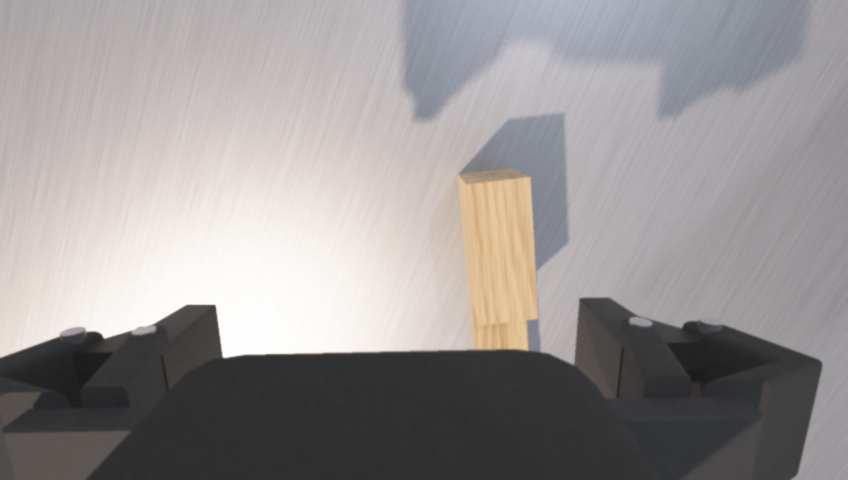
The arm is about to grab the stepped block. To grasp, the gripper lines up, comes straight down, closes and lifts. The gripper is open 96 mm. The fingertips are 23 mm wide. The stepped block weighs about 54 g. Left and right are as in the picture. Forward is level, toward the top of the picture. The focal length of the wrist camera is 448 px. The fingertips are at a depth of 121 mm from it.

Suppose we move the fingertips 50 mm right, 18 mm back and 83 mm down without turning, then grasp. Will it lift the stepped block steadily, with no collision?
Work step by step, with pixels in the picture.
Open fingertips: [411, 294] and [618, 291]
Their height above the table: 23 mm
Way in: clear.
The fingers overlap it by 16 mm from their tips.
Width at the pads: 26 mm
Once gripped, the pads press on it head-on.
Weight: about 54 g
Center of mass: [498, 288], 0 mm horizontally from the middle of where it's gripped
The pads can hold that.
Answer: Yes.

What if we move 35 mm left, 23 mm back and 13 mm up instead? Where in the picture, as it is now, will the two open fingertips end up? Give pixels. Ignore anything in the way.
[73, 449] and [451, 441]

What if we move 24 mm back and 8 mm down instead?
[241, 404] and [560, 398]

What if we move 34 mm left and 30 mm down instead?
[156, 301] and [443, 296]
